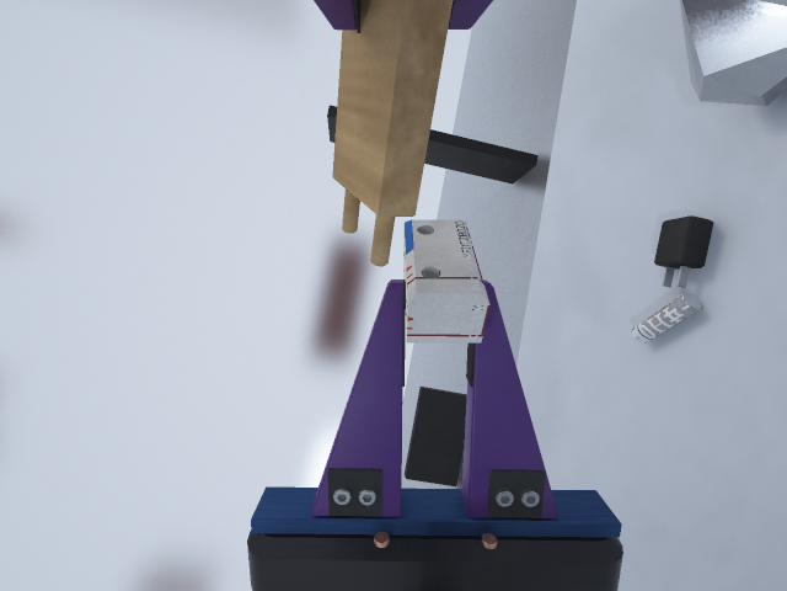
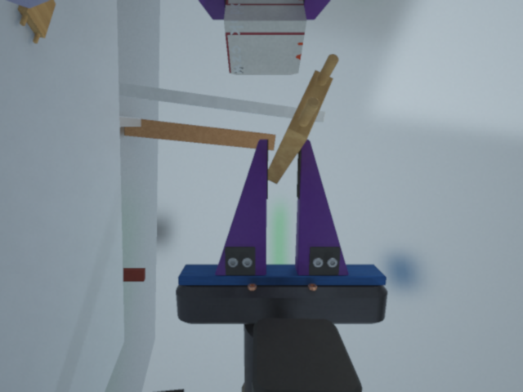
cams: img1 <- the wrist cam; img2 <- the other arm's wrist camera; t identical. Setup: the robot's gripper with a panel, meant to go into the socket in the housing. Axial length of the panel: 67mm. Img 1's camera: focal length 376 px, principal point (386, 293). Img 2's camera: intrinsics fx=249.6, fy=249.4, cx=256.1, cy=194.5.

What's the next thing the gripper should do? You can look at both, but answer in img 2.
Swing the panel's rear end 10.0° right and 11.6° to the near side, pivoting on its tip. Turn it 23.2° clockwise, as seen from its rear end. Shift the panel 0.0193 m left and 0.0066 m to the far side. Then guide it straight in.

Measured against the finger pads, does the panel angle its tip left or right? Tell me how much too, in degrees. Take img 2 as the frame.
right, 7.8°

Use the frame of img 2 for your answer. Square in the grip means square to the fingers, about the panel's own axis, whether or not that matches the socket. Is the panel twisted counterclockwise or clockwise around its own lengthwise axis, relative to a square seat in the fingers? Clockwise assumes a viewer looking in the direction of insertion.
counterclockwise
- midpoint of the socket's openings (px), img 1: (428, 249)
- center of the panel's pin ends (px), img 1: (362, 246)
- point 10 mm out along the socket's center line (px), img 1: (430, 218)
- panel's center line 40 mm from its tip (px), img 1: (383, 63)
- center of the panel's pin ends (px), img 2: (324, 78)
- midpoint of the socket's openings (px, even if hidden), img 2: (273, 39)
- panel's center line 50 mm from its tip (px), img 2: (287, 145)
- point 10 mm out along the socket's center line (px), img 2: (272, 67)
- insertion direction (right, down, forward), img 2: [0.00, -0.49, -0.87]
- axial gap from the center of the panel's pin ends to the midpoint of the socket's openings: 0.0077 m
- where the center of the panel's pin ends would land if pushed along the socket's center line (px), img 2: (330, 57)
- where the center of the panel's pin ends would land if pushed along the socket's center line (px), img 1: (364, 270)
